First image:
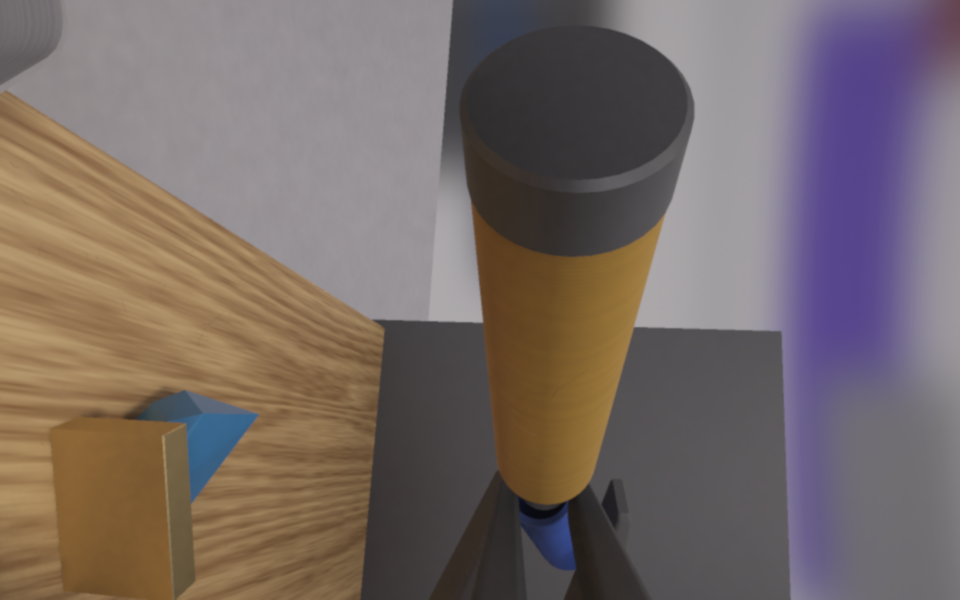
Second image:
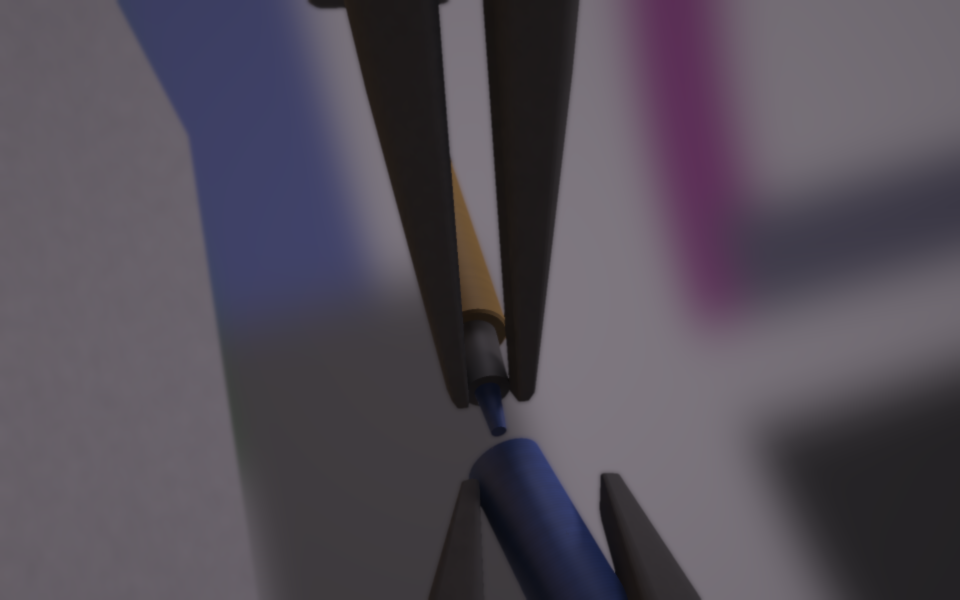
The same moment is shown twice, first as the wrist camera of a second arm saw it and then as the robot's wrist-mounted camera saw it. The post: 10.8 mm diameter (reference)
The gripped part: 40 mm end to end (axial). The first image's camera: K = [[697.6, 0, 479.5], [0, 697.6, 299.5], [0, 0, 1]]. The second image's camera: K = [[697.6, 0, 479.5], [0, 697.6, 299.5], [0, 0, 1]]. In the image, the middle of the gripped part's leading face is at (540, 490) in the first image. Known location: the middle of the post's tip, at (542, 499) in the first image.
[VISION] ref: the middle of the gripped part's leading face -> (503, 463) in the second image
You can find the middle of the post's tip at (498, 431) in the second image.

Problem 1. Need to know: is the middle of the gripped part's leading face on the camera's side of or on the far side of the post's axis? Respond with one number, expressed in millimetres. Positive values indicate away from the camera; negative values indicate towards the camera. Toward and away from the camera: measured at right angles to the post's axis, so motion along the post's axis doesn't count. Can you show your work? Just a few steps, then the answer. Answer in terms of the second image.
The second image: leading end at (503, 463), post at (498, 431)
The first image: leading end at (540, 490), post at (542, 499)
Let g be the gap along the axis, d the offset away from the second image's camera, and s the offset to the right in the second image
s ≈ -0.7 mm
In the second image it looks 6.1 mm out along the axis: 0.82 g + 0.57 d = 6.1
In the first image it looks -1.7 mm out along the axis: 0.27 g - 0.96 d + 0.07 s = -1.7
Solving: g = 5.2 mm, d = 3.2 mm
Answer: 3.2
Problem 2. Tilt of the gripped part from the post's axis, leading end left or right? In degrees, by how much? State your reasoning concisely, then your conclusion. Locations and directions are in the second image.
Leading end at (503, 463)
20 mm back along its center line: (551, 552)
If it were straight, that would be at (530, 560)
The difference has a component of 22.6 px right
At about 5.76 px/mm, that's 22.6 / 5.76 = 3.9 mm
Its back end leans asin(3.9 / 20) = 11° that way, so its leading end points left
Answer: 11° left
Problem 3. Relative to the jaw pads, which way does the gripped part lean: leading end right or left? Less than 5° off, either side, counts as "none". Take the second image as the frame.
Left
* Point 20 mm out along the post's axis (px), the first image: (540, 523)
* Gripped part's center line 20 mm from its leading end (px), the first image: (555, 517)
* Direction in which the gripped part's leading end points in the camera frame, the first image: [-0.24, -0.53, -0.81]
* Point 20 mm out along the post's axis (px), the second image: (524, 523)
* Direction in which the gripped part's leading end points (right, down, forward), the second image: [-0.39, -0.61, 0.69]
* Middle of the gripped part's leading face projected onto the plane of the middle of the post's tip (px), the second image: (497, 441)
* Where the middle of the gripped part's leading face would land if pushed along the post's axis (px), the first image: (540, 482)
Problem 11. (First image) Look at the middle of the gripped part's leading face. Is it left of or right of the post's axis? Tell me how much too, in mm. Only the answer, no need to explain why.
0.5 mm left
